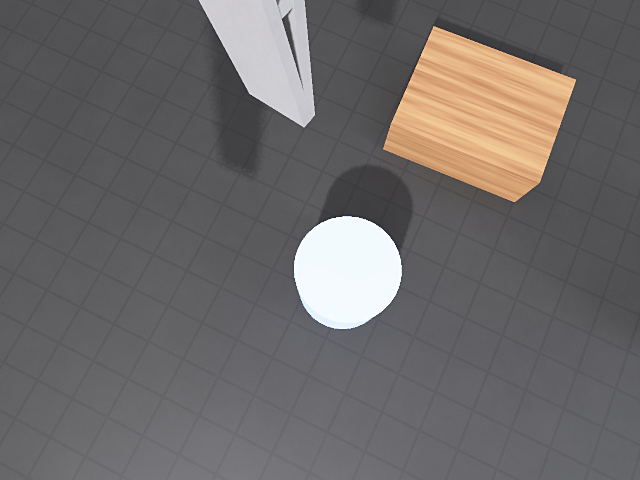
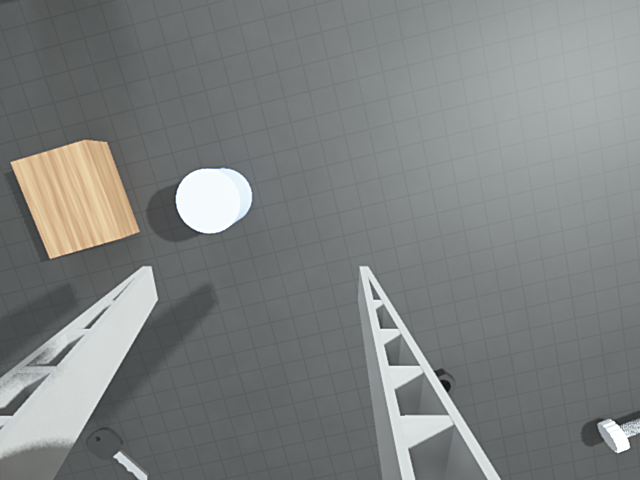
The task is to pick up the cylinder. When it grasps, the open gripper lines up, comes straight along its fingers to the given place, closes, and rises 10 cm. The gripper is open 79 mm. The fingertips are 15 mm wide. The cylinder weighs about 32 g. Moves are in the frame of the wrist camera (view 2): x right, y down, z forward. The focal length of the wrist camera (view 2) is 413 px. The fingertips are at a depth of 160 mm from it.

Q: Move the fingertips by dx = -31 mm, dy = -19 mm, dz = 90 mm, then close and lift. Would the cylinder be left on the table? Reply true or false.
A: true
